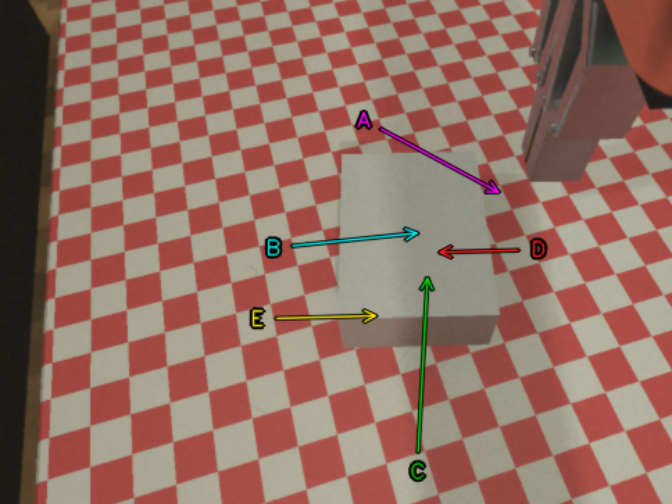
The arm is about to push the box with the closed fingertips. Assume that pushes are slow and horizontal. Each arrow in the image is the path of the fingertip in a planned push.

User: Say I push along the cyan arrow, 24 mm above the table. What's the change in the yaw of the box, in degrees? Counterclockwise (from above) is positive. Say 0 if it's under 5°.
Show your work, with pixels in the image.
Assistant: The push goes from [292, 245] to [416, 233].
In the image, it goes mostly right.
The center of mass is at [412, 245]. Projected to the push's height, it's at [412, 234].
The push's line passes through the center of mass.
Pushing right, through the center of mass, slides it with almost no turn.
Answer: 0
